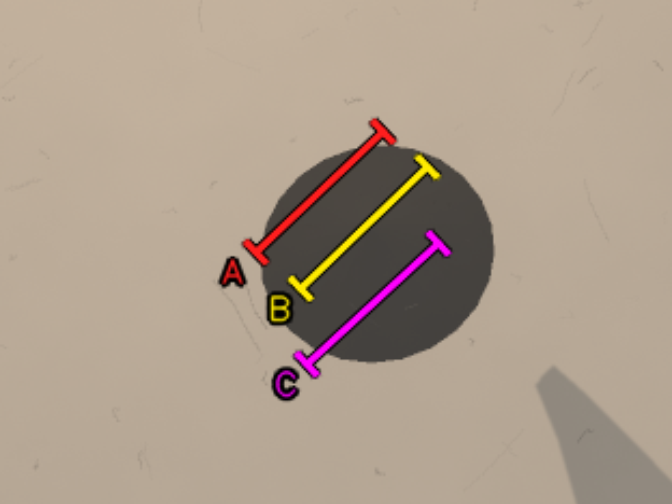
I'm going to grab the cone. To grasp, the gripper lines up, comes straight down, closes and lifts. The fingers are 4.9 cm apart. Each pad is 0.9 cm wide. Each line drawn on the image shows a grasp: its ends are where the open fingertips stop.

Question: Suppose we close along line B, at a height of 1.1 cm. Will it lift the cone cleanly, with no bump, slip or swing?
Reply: No.
